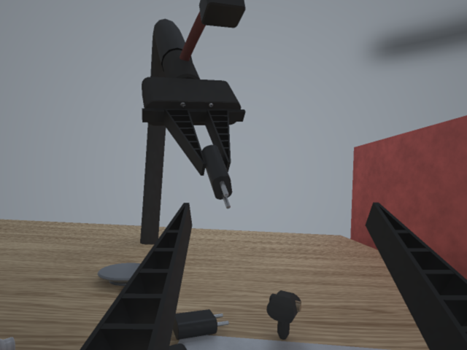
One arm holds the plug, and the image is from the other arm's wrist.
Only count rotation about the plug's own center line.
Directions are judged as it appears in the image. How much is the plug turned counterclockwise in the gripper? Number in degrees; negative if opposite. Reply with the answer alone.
17.1

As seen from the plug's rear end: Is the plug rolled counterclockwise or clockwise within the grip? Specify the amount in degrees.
17.1° clockwise

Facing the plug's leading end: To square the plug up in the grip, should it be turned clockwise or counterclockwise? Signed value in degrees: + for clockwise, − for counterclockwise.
17.1

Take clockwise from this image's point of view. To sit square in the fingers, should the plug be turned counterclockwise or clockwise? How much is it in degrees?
17.1° clockwise
